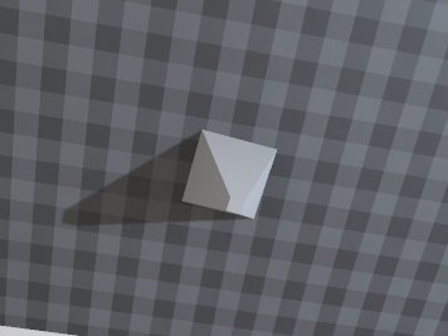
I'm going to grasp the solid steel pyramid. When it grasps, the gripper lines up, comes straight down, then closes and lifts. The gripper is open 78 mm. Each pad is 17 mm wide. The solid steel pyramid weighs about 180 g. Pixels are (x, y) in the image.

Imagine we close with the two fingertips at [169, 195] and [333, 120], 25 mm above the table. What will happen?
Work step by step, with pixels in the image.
Way in: clear.
The fingers overlap it by 16 mm from their tips.
They meet a corner or a slope.
That's too steep for friction to hold.
Answer: It slips out as the fingers close.
